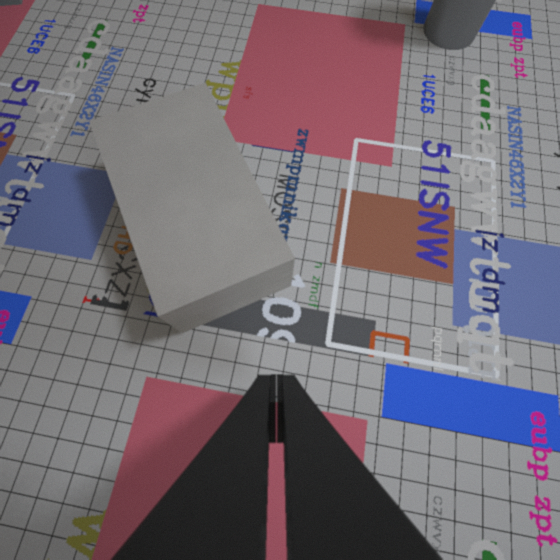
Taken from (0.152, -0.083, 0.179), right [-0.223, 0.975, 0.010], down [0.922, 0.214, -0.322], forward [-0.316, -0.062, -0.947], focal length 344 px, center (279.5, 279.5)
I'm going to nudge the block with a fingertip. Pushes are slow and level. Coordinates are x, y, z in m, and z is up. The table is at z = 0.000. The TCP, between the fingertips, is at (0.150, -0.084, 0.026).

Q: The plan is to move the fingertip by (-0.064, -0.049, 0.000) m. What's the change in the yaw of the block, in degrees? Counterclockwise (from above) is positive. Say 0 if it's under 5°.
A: 0

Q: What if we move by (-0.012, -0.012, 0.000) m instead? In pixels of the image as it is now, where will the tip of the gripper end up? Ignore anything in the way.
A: (256, 356)

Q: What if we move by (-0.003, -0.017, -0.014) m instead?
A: (242, 377)

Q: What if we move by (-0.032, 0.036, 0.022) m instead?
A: (384, 328)

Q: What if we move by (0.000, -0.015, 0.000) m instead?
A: (241, 383)

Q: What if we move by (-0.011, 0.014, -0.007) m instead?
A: (312, 374)
